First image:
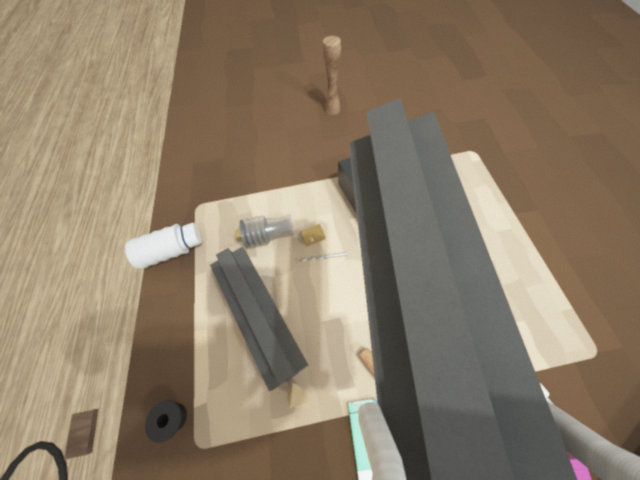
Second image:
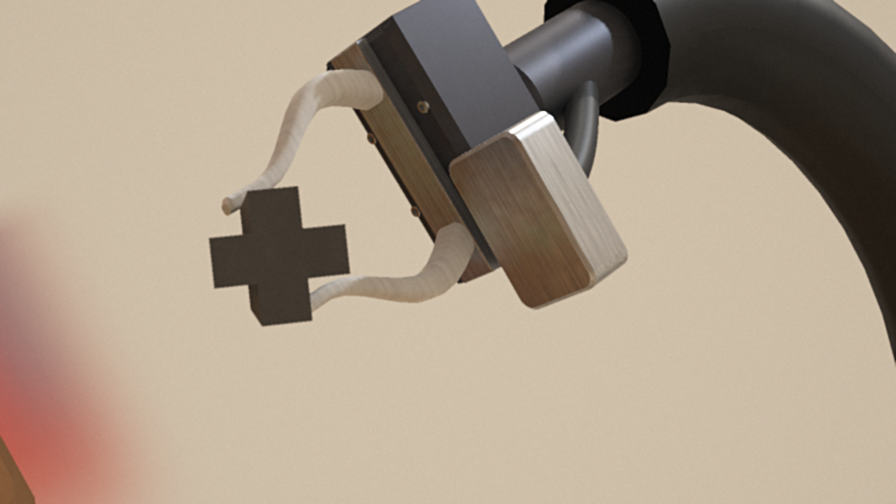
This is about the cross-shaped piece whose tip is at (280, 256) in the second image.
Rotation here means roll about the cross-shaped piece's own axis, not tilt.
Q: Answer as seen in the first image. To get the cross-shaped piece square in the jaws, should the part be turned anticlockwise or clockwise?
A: Clockwise
